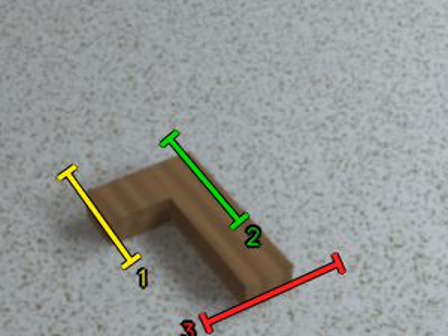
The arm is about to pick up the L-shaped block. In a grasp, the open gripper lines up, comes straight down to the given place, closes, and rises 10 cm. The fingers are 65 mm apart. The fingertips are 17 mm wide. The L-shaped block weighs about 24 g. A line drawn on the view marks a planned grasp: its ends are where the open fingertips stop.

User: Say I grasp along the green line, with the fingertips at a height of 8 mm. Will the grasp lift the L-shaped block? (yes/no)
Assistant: no
